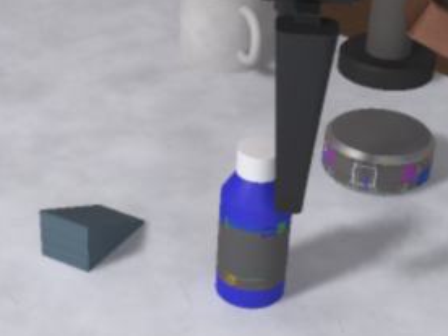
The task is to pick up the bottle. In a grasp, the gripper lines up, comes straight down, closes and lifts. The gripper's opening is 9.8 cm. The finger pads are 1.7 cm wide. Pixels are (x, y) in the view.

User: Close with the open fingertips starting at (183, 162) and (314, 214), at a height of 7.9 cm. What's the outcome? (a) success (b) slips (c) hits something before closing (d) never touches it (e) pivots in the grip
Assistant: a
